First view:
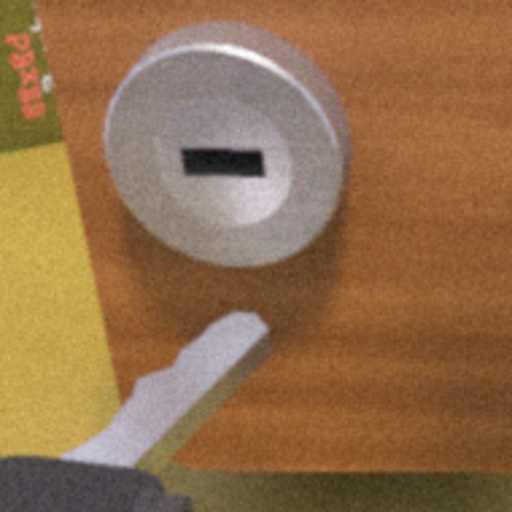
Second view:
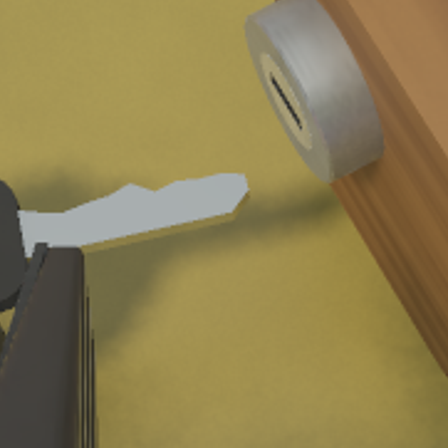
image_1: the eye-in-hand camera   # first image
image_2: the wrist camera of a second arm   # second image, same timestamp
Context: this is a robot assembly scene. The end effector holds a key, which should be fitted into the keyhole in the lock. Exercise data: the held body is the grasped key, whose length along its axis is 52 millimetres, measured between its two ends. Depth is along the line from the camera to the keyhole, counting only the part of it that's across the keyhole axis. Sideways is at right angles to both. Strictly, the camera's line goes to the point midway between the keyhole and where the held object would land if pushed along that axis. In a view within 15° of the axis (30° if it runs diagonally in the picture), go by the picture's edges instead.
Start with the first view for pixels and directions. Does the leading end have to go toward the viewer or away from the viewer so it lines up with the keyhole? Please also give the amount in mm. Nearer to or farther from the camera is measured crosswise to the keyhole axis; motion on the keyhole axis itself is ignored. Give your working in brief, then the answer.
The first view: leading end at [247, 324], keyhole at [223, 162]
The second view: leading end at [247, 186], keyhole at [286, 101]
Let g be the gap along the axis, d the offset away from the first view's camera, and s the offset to the right in the first view
s ≈ 8.9 mm
In the first view it looks 13.9 mm out along the axis: 0.42 g + 0.9 d - 0.06 s = 13.9
In the second view it looks 10.3 mm out along the axis: 0.98 g + 0.18 d + 0.01 s = 10.3
Solving: g = 8.2 mm, d = 12.2 mm
So: 12.2 mm toward

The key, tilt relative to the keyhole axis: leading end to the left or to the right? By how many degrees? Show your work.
Leading end at [247, 324]
30 mm back along its center line: [100, 467]
If it were straight, that would be at [187, 477]
The difference has a component of 83.1 px to the left
At about 11.62 px/mm, that's 83.1 / 11.62 = 7.2 mm
Its tail end leans asin(7.2 / 30) = 14° that way, so its leading end points to the right
So: 14° right

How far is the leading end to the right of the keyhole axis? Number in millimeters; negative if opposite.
+8.9
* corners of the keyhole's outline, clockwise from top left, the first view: [180, 147], [262, 149], [266, 177], [184, 176]
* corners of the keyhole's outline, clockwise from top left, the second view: [270, 70], [301, 121], [302, 132], [271, 81]
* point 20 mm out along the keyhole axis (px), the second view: [152, 168]
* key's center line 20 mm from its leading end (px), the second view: [108, 216]
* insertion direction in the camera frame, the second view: [0.88, -0.46, 0.14]
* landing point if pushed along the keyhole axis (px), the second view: [297, 160]
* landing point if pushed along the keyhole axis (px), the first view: [260, 291]
